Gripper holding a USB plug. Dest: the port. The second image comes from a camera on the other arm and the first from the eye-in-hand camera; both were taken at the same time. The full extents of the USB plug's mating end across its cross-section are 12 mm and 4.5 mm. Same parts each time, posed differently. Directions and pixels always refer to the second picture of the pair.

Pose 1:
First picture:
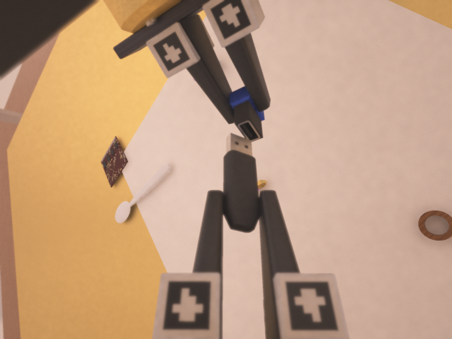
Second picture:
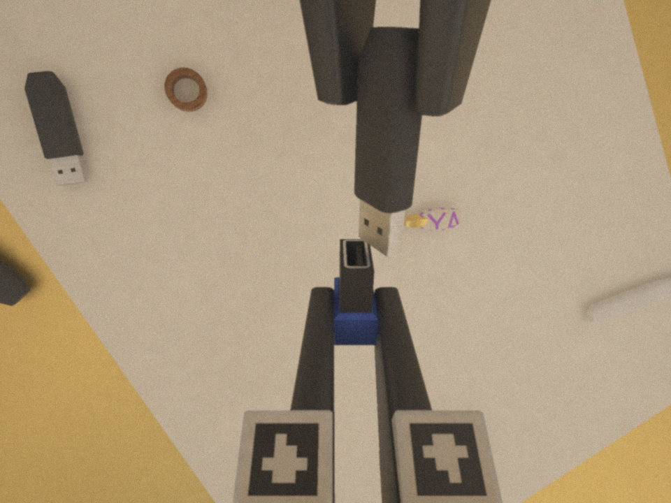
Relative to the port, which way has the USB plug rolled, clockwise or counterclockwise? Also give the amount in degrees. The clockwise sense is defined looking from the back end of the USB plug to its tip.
counterclockwise, 32°
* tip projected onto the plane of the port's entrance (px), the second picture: [378, 253]

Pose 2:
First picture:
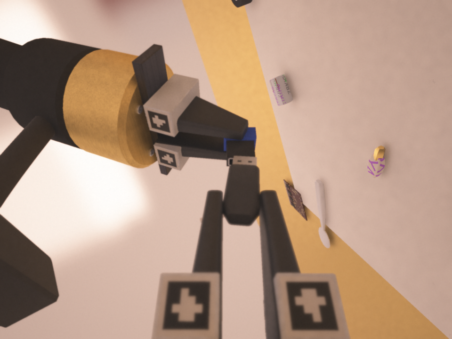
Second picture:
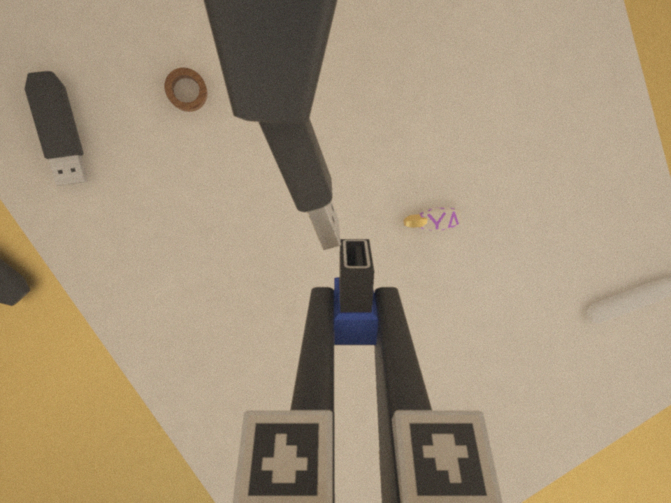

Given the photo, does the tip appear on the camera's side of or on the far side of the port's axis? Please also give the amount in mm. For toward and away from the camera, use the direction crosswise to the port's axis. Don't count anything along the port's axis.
far side, 1.6 mm

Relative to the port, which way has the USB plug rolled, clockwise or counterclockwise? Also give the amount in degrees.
counterclockwise, 1°
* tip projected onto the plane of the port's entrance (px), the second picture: [331, 249]

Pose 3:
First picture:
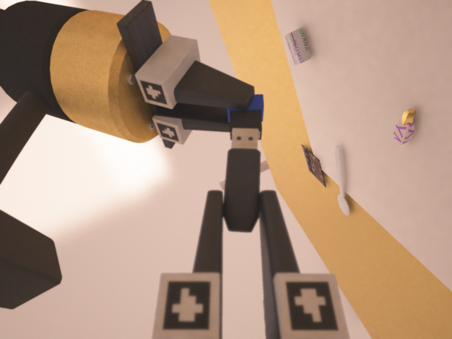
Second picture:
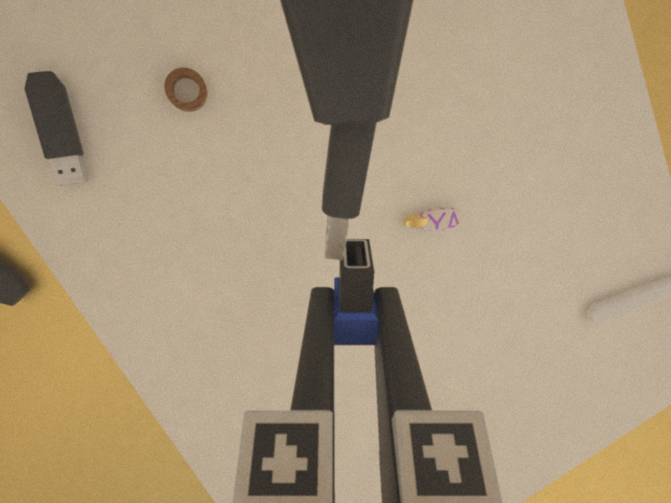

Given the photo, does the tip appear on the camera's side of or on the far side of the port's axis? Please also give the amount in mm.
camera's side, 0.5 mm

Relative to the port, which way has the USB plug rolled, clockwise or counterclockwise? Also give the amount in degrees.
0°
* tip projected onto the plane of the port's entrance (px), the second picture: [333, 253]

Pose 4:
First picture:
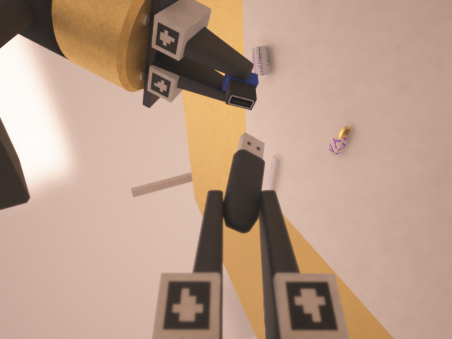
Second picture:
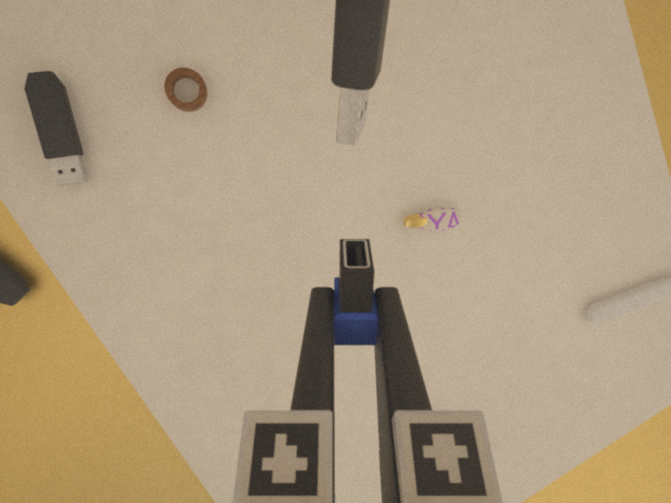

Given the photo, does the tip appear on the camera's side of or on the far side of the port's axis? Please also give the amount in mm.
far side, 4.1 mm

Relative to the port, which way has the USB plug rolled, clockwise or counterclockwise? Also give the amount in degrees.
clockwise, 13°
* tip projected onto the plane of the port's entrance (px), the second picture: [348, 244]

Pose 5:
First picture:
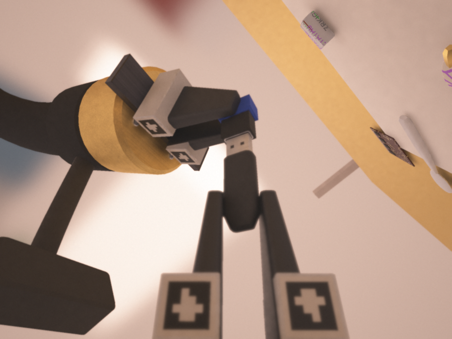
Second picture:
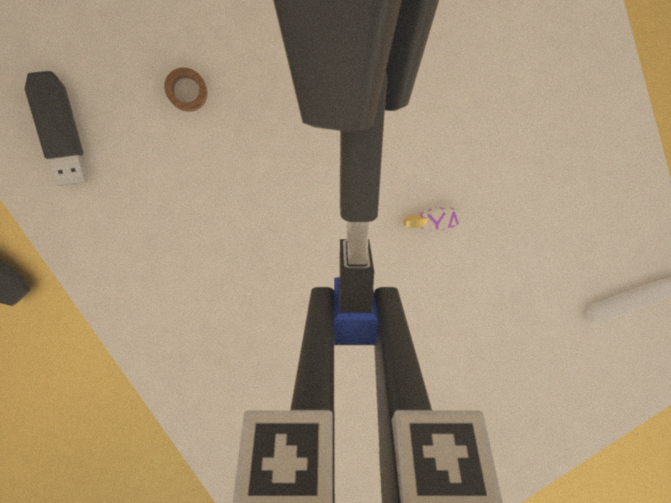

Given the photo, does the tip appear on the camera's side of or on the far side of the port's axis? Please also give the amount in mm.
far side, 0.1 mm

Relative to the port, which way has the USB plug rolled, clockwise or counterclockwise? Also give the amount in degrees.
0°
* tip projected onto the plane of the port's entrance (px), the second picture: [356, 252]
